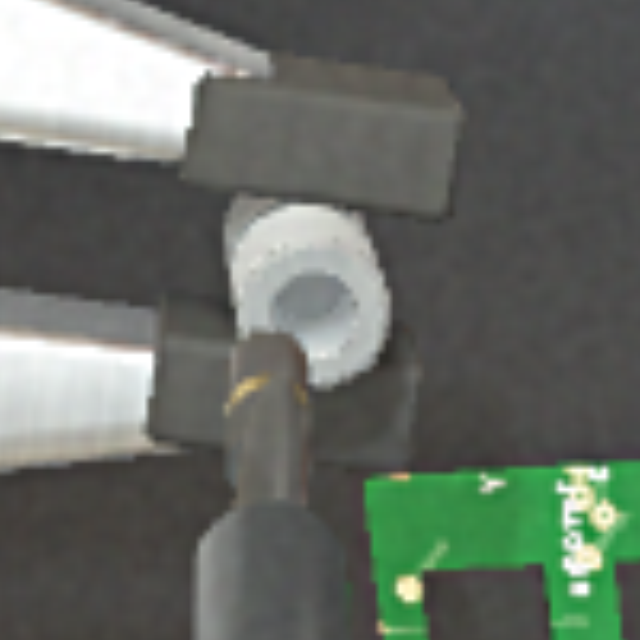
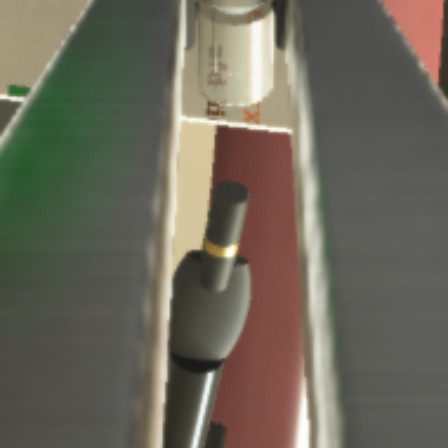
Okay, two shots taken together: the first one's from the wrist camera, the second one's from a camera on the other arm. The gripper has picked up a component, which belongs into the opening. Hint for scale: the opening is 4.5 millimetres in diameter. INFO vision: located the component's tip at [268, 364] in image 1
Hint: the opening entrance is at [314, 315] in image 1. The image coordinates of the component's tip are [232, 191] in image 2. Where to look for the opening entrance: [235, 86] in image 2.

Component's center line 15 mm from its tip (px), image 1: [269, 493]
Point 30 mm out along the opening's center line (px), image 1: [349, 457]
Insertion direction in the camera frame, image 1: [-0.04, -0.26, 0.96]
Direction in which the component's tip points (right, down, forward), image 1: [0.00, -0.42, 0.91]
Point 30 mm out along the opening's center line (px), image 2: [235, 302]
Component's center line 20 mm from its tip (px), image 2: [201, 331]
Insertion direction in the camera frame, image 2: [0.00, -0.90, -0.44]
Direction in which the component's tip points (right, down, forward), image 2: [0.18, -0.89, -0.43]
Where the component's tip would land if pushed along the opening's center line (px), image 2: [232, 102]
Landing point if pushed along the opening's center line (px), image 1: [259, 314]
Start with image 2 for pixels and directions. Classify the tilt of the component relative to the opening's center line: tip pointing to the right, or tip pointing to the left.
Right
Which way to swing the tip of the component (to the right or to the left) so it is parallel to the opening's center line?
Left
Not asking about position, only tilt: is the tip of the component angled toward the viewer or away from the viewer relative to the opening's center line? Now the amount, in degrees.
Away, 1°
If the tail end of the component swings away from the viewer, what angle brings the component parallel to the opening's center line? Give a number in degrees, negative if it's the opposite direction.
+1
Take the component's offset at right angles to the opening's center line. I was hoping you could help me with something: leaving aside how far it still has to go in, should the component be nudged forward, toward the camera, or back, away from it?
back
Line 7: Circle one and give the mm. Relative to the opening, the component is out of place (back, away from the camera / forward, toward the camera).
Forward, toward the camera, 2.8 mm
